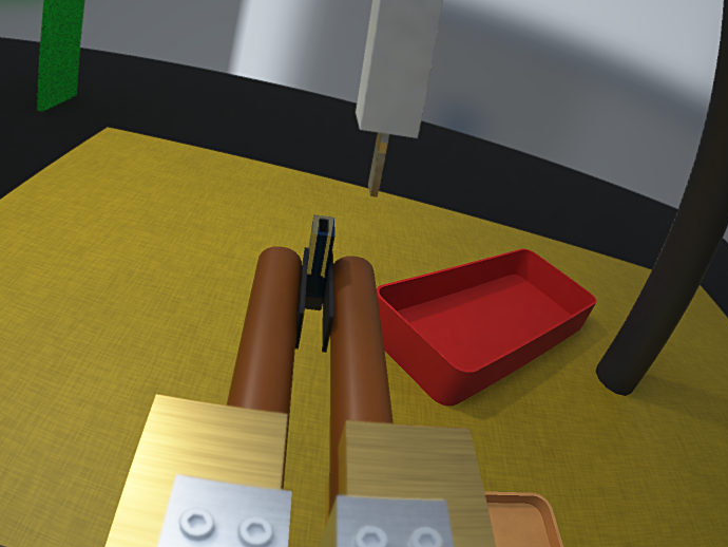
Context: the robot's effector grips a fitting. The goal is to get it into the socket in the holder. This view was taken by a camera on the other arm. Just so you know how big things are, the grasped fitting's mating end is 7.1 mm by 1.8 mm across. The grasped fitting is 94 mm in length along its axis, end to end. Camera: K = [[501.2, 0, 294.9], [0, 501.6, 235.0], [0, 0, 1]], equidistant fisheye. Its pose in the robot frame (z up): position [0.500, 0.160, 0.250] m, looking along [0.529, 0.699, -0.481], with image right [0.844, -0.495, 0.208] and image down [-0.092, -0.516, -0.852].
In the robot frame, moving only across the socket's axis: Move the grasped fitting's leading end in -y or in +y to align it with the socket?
+y

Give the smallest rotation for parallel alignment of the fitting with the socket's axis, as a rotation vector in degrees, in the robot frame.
[0, 0, 0]

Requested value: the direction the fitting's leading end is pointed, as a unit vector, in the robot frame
[0.08, -0.06, -1.00]

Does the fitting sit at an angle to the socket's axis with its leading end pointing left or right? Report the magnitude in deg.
Right, 0.4°
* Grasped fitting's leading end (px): (372, 191)
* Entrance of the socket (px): (323, 225)
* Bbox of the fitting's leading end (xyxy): [367, 185, 377, 197]
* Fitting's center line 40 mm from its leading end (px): (400, 31)
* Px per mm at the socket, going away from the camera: 1.7
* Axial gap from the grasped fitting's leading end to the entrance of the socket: 11.5 mm
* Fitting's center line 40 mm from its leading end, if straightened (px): (402, 31)
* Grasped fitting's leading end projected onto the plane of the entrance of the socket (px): (364, 231)
